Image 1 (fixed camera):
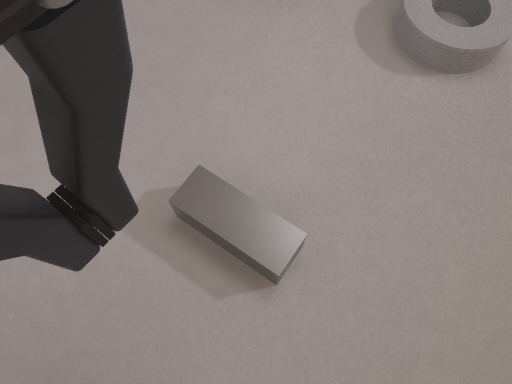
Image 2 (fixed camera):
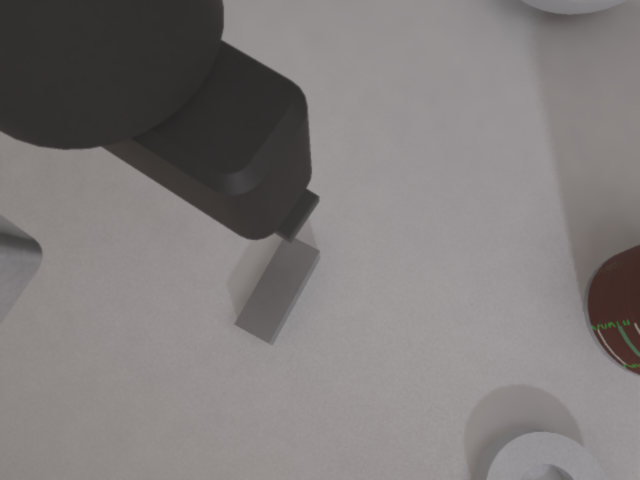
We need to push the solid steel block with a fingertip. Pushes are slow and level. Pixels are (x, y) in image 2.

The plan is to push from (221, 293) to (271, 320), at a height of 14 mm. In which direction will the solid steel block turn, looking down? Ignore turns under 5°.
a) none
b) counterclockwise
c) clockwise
b
